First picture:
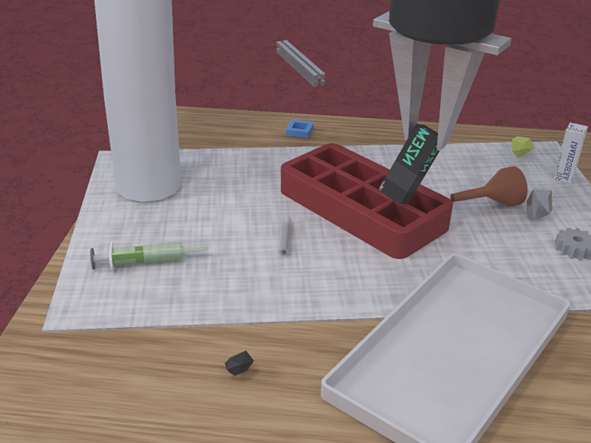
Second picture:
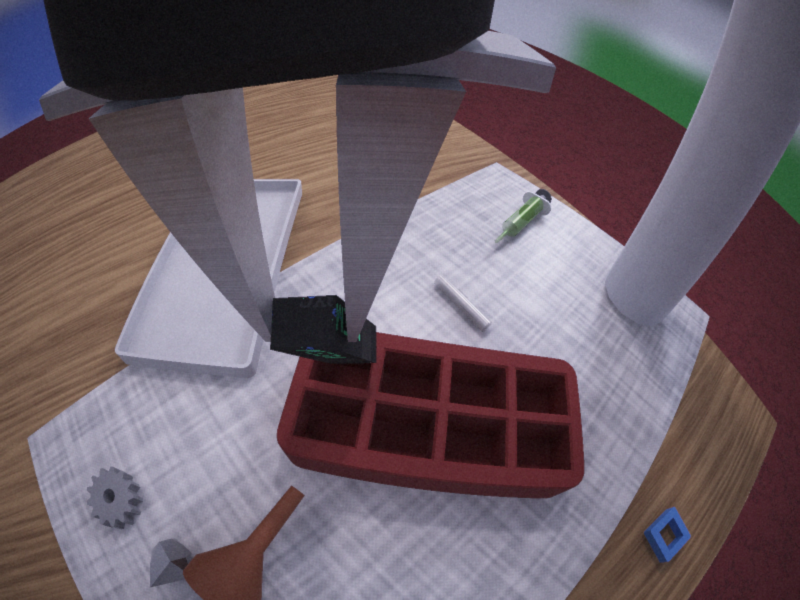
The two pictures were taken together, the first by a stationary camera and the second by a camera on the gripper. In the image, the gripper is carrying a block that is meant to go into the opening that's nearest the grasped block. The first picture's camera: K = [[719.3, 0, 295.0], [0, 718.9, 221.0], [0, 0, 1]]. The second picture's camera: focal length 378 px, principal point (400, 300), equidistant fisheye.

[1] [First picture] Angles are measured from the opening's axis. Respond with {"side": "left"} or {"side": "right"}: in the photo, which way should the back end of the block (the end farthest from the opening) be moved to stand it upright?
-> {"side": "left"}
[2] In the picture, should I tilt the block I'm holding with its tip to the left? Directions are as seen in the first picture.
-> No
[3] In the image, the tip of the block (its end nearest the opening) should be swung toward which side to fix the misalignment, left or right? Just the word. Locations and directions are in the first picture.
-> right
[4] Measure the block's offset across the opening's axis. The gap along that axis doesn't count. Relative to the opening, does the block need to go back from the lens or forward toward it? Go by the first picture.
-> Forward toward the lens, 1.4 mm.
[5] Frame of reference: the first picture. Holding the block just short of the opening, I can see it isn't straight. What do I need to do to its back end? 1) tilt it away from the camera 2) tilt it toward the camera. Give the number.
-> 2
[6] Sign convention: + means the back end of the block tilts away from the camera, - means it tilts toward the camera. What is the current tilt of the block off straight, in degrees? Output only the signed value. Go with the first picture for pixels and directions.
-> +17
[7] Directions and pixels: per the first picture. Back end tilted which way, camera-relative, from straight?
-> Away from the camera.
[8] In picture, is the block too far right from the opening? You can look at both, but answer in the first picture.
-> No
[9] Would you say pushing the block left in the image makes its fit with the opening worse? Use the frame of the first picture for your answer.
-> Yes
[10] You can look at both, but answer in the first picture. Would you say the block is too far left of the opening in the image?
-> Yes
